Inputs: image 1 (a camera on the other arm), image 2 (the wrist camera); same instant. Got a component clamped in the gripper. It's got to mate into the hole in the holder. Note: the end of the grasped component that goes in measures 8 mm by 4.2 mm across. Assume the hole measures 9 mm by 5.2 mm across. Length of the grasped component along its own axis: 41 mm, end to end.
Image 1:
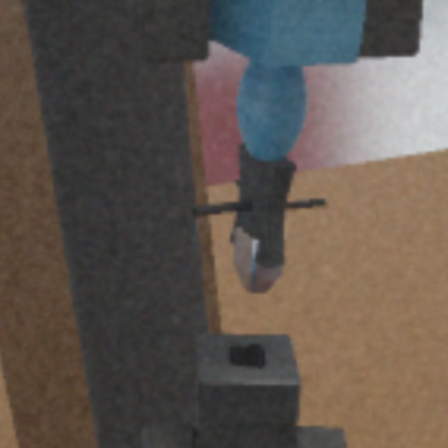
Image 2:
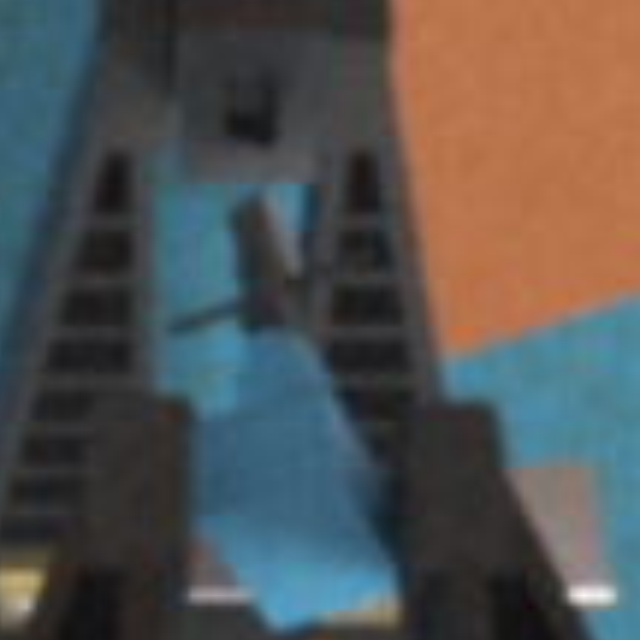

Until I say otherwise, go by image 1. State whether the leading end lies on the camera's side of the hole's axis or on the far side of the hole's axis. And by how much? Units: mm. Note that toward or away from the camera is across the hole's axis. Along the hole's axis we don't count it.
3 mm to the camera's side
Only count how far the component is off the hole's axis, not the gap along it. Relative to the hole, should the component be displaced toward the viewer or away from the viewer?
Away from the viewer
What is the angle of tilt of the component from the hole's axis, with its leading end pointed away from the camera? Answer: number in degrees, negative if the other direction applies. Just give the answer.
5
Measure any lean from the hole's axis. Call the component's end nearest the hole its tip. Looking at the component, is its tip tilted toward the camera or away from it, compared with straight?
away
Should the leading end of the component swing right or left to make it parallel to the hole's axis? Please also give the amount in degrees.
3° right
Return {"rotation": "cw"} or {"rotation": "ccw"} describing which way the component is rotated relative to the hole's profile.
{"rotation": "ccw"}
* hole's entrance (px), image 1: (247, 355)
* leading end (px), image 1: (252, 287)
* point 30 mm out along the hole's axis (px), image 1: (255, 143)
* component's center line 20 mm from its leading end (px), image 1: (267, 142)
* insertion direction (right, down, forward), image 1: [-0.01, 0.90, 0.44]
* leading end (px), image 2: (258, 204)
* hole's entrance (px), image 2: (251, 111)
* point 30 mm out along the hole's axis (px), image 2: (266, 313)
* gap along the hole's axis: 11 mm
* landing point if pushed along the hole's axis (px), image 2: (253, 134)
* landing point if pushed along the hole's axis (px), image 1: (249, 363)
